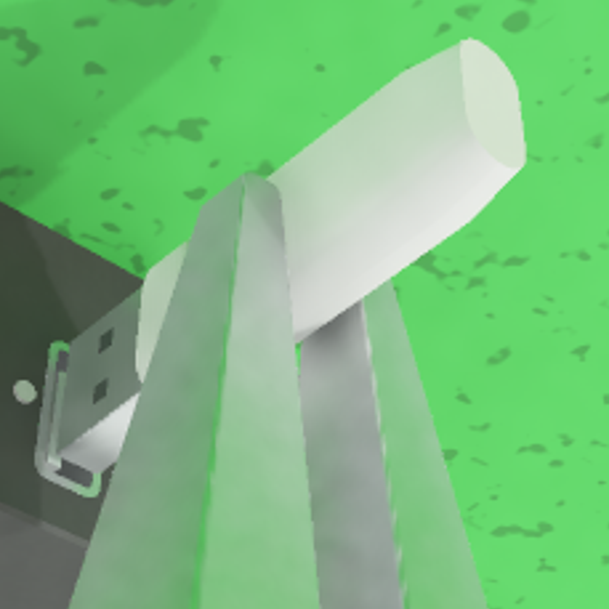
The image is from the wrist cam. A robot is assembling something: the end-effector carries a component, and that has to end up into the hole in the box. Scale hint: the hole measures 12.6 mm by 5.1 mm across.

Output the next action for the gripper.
It's lined up and straight, so guide it straight in.
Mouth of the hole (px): (74, 417)
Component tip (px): (82, 407)
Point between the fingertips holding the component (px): (294, 222)
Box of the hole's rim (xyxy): [41, 347, 104, 490]
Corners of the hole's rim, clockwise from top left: (58, 347), (104, 371), (91, 490), (41, 467)
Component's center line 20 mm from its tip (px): (235, 293)
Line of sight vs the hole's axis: 47.6°
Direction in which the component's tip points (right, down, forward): [-0.72, 0.55, 0.43]
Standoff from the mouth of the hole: 1.4 mm
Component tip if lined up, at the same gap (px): (84, 410)
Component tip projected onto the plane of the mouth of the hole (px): (72, 415)
